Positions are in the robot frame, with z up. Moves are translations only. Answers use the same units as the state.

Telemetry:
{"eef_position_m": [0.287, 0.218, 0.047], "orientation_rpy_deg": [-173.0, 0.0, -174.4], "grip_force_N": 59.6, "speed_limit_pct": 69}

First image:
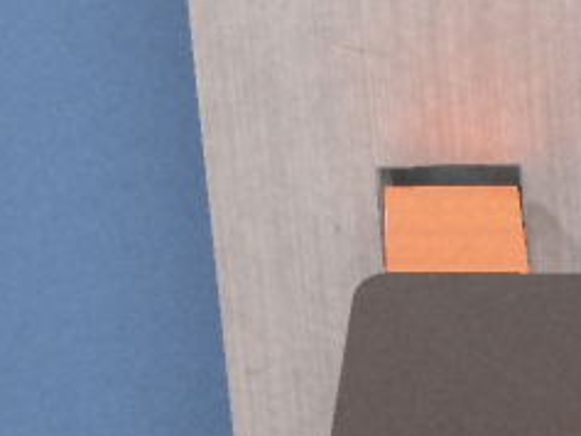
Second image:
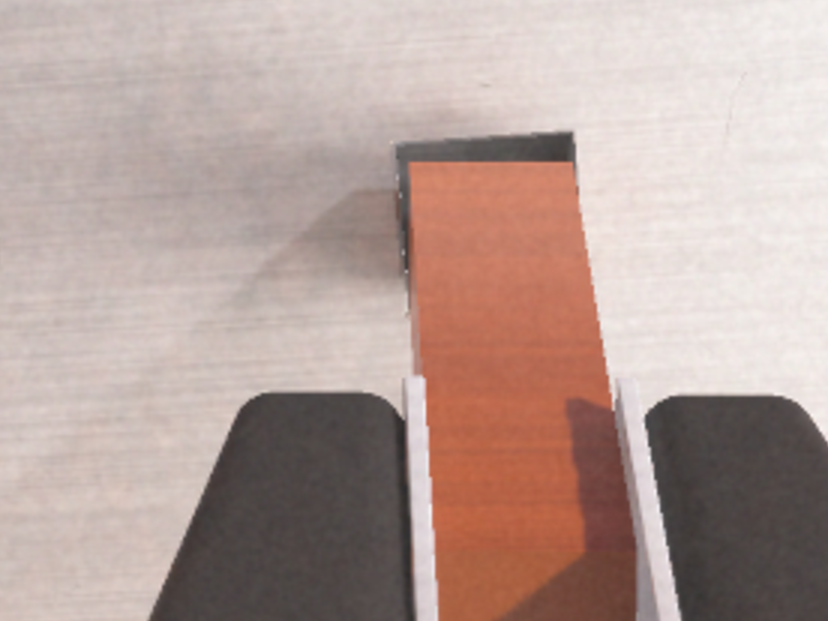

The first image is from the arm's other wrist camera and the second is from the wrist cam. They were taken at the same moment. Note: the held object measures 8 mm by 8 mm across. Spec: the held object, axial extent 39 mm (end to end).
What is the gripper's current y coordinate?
0.218 m
